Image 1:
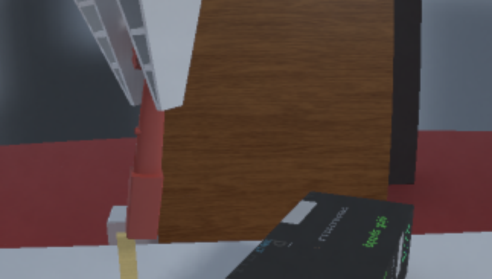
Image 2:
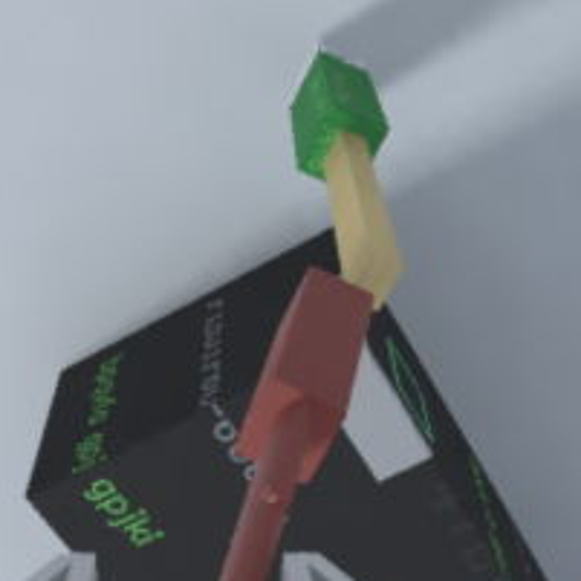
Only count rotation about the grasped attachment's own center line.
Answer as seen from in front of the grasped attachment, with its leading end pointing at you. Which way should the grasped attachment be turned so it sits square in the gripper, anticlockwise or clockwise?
Clockwise

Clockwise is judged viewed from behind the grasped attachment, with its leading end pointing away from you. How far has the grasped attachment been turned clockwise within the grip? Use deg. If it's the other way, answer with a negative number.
20

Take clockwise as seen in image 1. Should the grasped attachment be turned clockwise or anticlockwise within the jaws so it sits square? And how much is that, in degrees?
20° anticlockwise
